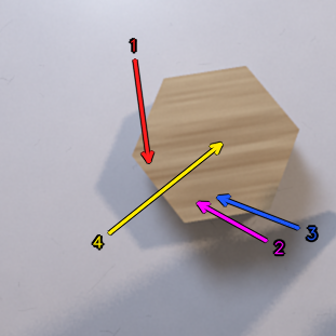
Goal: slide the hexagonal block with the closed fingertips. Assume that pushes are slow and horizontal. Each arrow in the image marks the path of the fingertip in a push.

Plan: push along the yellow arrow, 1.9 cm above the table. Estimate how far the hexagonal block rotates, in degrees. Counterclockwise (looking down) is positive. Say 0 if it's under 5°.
0
